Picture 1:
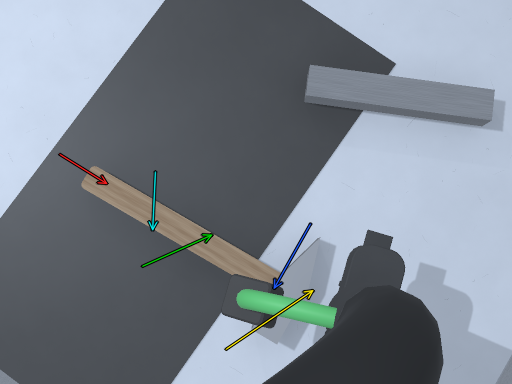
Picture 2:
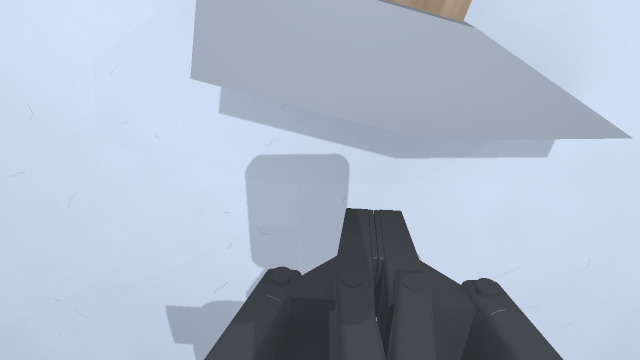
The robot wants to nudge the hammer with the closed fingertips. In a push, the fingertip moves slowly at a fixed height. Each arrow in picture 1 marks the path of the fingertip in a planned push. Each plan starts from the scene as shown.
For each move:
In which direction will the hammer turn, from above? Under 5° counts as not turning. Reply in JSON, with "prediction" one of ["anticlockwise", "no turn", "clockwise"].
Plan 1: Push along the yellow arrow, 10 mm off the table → {"prediction": "anticlockwise"}
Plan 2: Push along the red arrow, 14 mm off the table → {"prediction": "no turn"}
